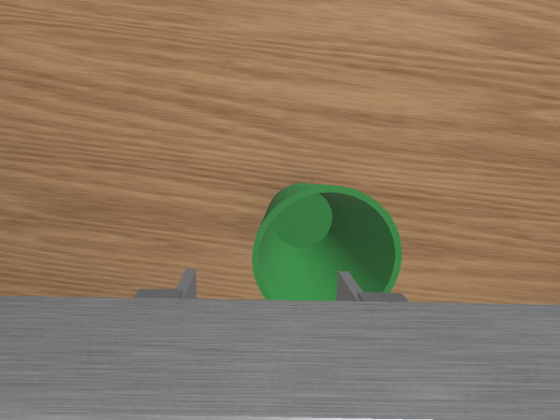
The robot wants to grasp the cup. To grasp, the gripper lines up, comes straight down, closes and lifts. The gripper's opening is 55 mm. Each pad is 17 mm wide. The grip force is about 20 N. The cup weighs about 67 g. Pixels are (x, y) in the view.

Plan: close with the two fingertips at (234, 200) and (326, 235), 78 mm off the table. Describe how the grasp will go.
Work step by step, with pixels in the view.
Way in: clear.
The fingers overlap it by 16 mm from their tips.
Width at the pads: 8 mm
Once gripped, the pads press on it about 5° from head-on.
Weight: about 67 g
Center of mass: (310, 233), 36 mm horizontally from the middle of where it's gripped
The pads can hold that.
Answer: It's held firmly, and lifts cleanly.
